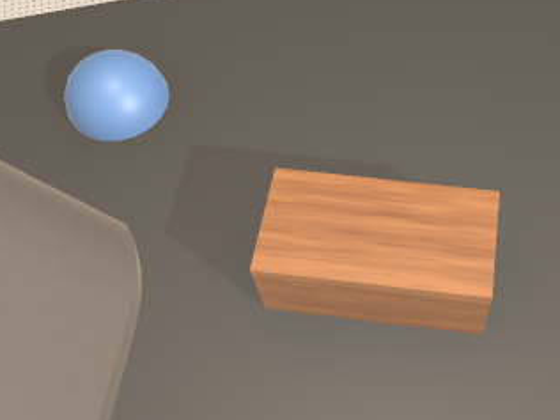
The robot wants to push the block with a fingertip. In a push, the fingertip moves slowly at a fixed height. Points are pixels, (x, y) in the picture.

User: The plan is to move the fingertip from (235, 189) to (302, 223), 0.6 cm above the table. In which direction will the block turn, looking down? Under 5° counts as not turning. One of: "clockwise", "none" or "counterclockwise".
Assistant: none
